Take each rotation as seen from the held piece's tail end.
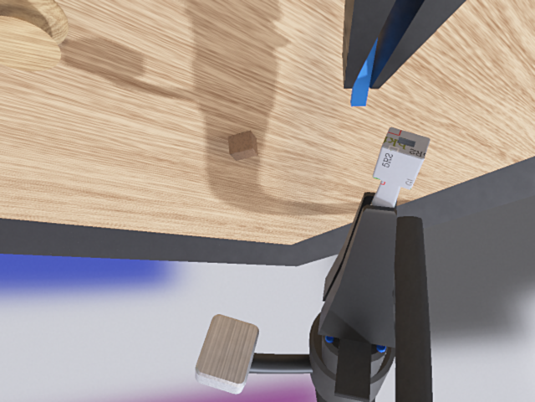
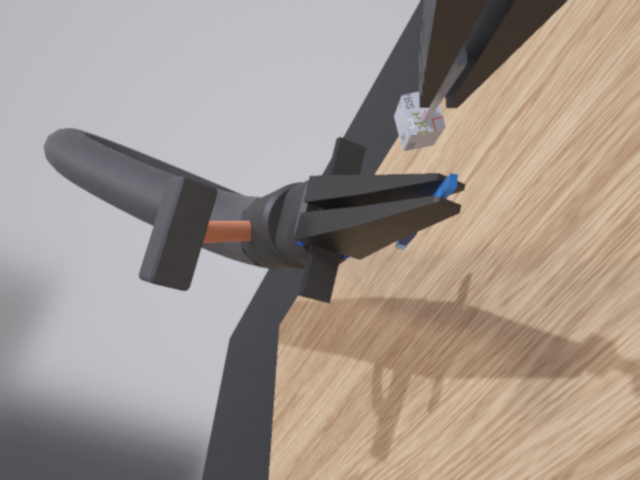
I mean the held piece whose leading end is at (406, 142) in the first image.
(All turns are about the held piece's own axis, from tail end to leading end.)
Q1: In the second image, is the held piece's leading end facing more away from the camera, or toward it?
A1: Away
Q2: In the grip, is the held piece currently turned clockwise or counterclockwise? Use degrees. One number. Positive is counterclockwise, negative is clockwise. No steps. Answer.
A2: 14
